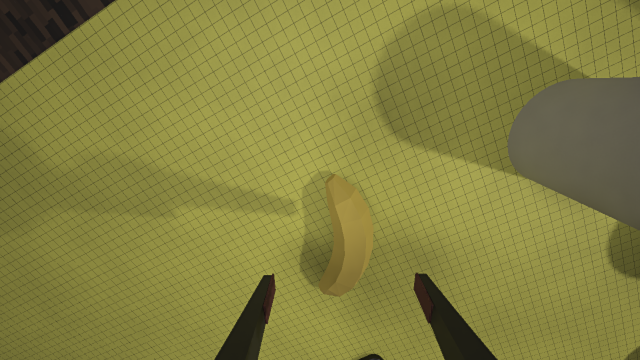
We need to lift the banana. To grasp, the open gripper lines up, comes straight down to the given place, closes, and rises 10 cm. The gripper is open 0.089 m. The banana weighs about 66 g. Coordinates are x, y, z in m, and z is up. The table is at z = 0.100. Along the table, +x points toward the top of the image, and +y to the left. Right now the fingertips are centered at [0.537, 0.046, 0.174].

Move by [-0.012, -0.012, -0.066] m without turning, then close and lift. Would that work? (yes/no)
yes
